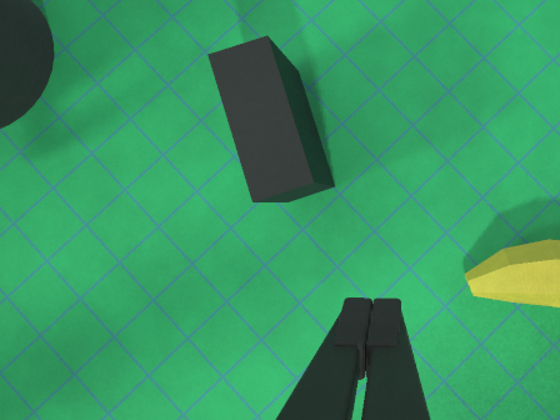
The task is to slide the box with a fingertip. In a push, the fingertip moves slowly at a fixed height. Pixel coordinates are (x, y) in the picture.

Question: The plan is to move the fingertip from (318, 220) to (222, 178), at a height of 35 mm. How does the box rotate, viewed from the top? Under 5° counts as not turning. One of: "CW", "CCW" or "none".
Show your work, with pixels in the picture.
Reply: In the picture, it goes mostly left.
The center of mass is at (278, 128).
The push's line passes below the center of mass.
Pushing left, below the center of mass, turns it clockwise.
Answer: CW
